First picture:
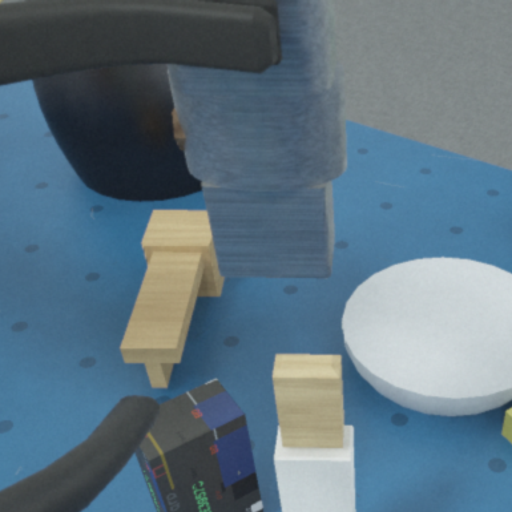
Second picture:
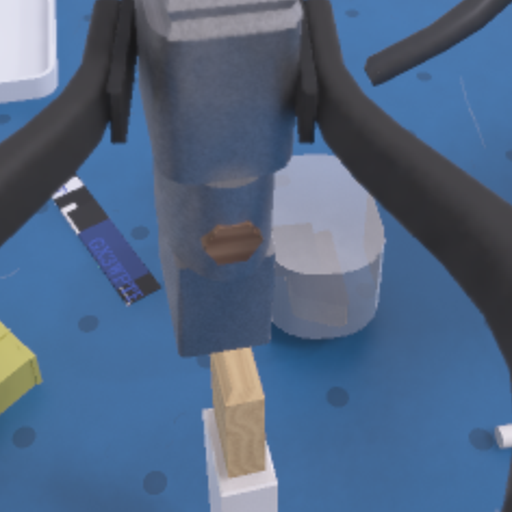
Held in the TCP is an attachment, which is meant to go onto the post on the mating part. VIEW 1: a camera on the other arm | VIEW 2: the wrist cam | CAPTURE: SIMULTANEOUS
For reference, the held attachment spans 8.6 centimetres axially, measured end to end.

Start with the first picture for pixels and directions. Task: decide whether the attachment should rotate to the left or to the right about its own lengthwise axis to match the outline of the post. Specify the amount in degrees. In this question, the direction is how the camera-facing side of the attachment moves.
0 deg
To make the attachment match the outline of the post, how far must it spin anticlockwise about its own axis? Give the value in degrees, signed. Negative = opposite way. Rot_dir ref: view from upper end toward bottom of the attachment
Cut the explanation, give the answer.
0
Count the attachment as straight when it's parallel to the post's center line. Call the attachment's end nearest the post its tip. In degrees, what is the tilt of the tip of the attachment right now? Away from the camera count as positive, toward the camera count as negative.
+2°
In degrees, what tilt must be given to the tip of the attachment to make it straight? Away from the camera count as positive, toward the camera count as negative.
-2°
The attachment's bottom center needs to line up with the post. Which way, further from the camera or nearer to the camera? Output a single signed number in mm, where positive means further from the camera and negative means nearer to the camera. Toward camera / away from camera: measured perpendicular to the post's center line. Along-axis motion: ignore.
-5.4
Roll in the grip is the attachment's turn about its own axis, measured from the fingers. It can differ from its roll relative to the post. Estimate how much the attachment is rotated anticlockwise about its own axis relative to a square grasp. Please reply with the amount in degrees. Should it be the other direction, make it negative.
11
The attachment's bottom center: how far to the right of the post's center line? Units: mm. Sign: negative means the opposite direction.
-3.9
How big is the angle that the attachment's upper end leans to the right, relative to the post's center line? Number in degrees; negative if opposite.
0
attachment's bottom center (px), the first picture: (278, 255)
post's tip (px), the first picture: (306, 360)
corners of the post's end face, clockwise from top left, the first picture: (282, 354), (332, 355), (331, 366), (280, 365)
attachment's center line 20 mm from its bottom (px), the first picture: (269, 176)
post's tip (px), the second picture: (235, 361)
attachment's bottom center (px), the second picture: (212, 295)
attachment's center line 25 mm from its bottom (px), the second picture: (212, 195)
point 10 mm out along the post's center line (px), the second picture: (234, 330)
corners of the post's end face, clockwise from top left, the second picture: (219, 338), (238, 334), (252, 385), (232, 389)
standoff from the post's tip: 27.8 mm
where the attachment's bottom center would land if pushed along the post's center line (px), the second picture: (217, 386)
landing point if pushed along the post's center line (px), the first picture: (289, 347)
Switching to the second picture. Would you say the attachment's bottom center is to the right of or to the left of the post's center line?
left
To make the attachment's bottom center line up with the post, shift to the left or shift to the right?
right
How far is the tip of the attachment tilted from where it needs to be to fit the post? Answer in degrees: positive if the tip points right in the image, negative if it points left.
-2°
